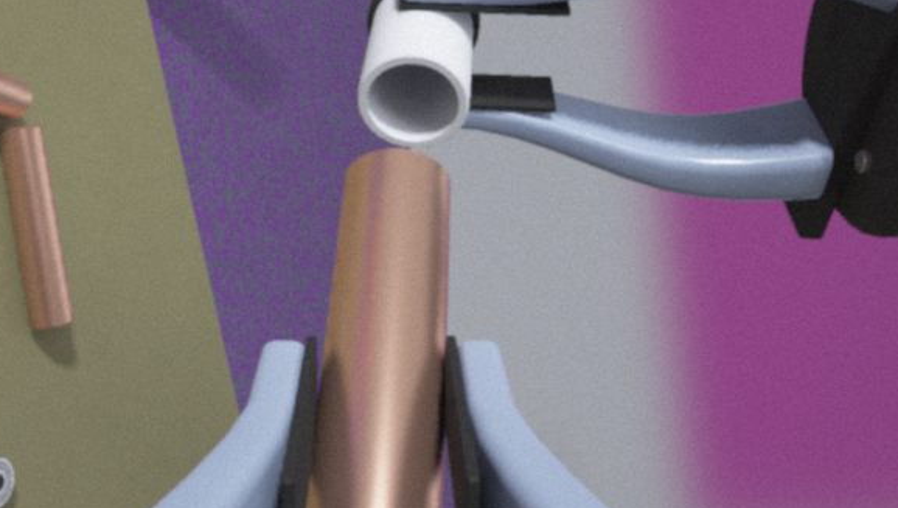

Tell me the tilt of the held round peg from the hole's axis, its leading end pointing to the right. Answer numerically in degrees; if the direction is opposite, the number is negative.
-3
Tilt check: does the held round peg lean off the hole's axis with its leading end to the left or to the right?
left
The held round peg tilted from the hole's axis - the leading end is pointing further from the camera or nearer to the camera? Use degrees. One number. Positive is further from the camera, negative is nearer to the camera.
-11
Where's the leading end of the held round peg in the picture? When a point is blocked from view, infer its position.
(398, 179)
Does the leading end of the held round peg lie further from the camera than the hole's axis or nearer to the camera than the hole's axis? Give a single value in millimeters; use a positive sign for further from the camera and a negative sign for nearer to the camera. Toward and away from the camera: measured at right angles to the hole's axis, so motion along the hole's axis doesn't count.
-3.7
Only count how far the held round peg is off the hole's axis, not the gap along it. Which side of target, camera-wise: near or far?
Near.
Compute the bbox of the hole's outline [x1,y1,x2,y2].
[367, 63, 459, 141]
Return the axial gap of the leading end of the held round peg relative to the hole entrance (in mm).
29.2 mm
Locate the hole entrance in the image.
(412, 103)
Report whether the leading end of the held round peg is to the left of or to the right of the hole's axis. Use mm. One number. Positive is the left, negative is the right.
+0.8
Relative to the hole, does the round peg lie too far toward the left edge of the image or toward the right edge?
It lies too far toward the left edge.
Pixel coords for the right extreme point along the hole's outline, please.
(458, 110)
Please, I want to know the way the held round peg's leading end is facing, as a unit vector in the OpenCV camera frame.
[0.05, -0.77, 0.63]
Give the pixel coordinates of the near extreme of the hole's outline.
(418, 64)
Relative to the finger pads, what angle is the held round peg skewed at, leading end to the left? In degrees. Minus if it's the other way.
-4
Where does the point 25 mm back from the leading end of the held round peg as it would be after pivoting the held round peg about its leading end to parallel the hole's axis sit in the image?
(383, 282)
